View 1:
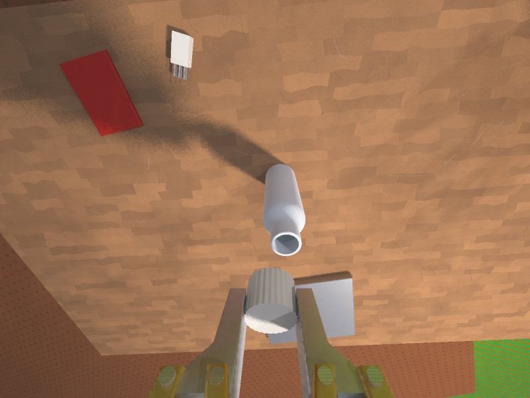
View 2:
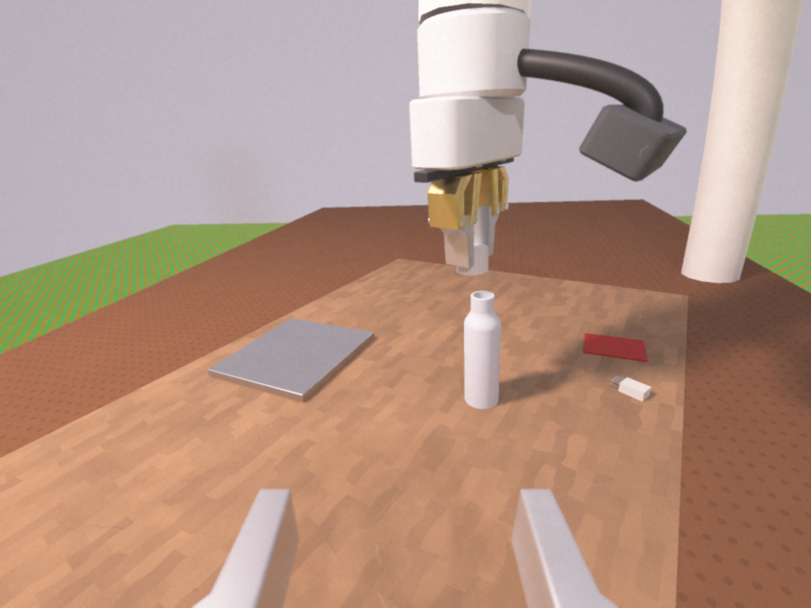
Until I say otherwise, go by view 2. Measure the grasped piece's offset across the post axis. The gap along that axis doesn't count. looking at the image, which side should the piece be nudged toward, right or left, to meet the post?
right

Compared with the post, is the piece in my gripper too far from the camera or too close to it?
It's too far from the camera.
